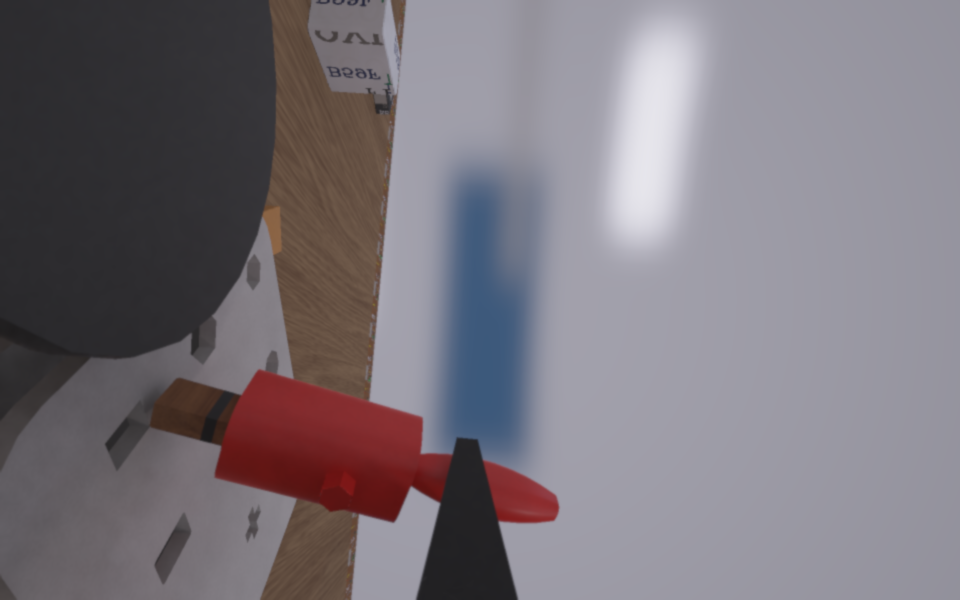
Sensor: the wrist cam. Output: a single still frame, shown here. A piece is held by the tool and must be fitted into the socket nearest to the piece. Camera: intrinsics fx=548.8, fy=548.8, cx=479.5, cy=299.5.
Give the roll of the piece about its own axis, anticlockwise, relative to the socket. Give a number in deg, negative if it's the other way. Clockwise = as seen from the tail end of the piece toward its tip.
-11.4
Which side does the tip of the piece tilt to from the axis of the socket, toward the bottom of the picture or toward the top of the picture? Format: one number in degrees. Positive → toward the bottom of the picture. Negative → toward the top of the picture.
-12.3
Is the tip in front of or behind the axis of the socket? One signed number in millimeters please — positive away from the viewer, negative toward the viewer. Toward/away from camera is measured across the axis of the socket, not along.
+6
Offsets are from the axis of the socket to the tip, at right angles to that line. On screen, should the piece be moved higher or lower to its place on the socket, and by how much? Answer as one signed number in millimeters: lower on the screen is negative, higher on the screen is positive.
-7 mm
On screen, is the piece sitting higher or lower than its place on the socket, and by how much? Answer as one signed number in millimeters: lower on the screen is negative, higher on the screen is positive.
+7 mm
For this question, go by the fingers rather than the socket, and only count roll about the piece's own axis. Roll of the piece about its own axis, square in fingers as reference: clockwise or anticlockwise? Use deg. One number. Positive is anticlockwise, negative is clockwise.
+0.5
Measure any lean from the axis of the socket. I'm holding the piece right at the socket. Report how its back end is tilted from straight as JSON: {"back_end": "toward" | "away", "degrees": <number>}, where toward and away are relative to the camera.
{"back_end": "away", "degrees": 14.4}
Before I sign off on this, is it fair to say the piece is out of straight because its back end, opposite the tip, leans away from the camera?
Yes
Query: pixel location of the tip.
(163, 401)
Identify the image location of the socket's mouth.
(128, 434)
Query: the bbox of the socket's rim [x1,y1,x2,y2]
[104, 399, 150, 471]
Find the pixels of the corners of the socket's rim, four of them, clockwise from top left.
(140, 399), (150, 426), (116, 471), (104, 443)
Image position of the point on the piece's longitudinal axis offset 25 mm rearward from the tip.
(281, 433)
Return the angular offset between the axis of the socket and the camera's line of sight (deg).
59.4
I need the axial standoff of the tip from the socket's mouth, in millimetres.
2
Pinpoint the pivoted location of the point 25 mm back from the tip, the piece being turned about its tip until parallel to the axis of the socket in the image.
(281, 407)
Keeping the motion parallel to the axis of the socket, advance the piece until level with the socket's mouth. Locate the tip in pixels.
(152, 400)
